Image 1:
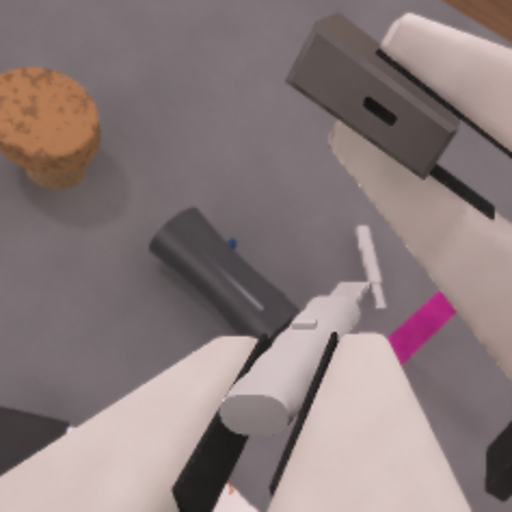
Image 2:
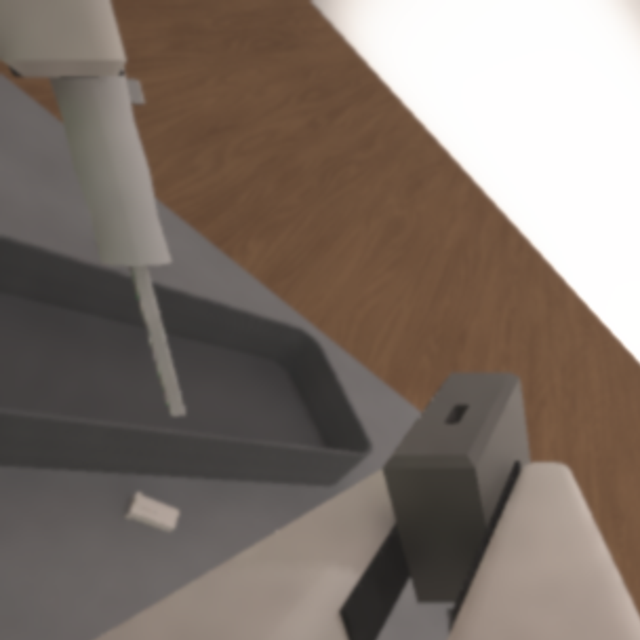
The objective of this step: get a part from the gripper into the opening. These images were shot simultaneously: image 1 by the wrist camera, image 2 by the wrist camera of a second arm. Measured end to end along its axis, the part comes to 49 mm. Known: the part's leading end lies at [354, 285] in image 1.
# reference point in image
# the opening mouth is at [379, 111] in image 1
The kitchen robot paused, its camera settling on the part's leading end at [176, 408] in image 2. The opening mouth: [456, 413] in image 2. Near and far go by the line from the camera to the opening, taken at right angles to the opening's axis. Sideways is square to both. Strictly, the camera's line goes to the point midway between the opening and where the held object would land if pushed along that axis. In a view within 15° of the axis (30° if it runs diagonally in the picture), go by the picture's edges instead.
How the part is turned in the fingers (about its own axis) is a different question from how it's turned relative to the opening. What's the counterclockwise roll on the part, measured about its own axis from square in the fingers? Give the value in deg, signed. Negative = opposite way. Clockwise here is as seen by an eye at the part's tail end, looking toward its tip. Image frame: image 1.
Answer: 0

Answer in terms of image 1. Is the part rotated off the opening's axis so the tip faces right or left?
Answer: Right

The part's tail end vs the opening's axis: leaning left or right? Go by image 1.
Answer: Left

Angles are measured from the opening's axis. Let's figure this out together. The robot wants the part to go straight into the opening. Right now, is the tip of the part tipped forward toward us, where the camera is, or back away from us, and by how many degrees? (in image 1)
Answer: Back away from us, 4 degrees.

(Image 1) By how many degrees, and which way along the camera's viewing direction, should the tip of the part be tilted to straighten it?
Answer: 4° toward the camera

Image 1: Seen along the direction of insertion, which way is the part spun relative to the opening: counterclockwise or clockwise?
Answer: It's spun counterclockwise.

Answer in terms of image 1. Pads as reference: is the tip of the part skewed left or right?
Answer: Right

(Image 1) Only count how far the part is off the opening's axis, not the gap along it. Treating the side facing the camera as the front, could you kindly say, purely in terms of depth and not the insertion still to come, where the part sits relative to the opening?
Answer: Behind it
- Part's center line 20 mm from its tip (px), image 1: [324, 324]
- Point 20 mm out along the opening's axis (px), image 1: [360, 140]
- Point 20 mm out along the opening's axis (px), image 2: [424, 239]
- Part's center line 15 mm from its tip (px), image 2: [134, 254]
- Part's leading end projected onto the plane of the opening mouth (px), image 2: [196, 457]
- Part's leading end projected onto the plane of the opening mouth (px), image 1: [359, 272]

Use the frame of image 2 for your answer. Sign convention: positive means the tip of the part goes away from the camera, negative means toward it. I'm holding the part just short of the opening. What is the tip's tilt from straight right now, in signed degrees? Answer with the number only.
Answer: -4

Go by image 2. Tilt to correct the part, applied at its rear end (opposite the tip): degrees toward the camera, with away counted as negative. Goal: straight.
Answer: 4°
